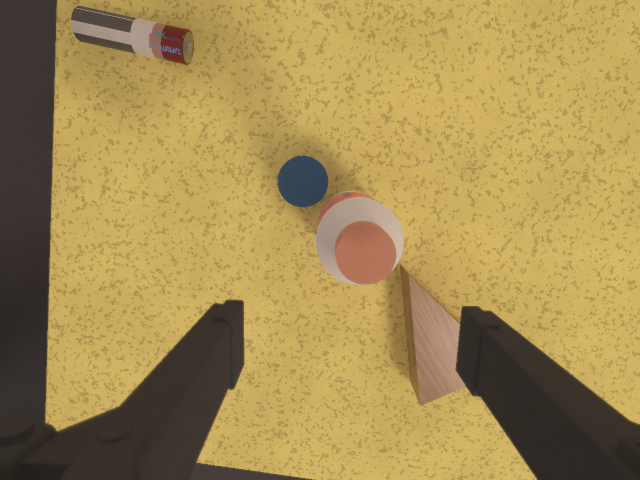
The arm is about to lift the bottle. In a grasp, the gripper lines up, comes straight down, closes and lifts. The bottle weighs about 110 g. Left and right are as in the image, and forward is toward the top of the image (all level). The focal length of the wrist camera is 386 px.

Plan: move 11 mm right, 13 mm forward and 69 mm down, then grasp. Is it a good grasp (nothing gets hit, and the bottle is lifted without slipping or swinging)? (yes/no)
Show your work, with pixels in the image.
Open fingertips: [295, 248] and [434, 251]
Their height above the table: 94 mm
Way in: clear.
The fingers overlap it by 11 mm from their tips.
Width at the pads: 27 mm
Once gripped, the pads press on it head-on.
Weight: about 110 g
Center of mass: [355, 233], 0 mm horizontally from the middle of where it's gripped
The pads can hold that.
Answer: yes

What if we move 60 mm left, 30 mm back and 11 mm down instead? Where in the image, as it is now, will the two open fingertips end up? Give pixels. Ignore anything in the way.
[88, 396] and [275, 401]

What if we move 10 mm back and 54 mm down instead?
[268, 304] and [416, 308]
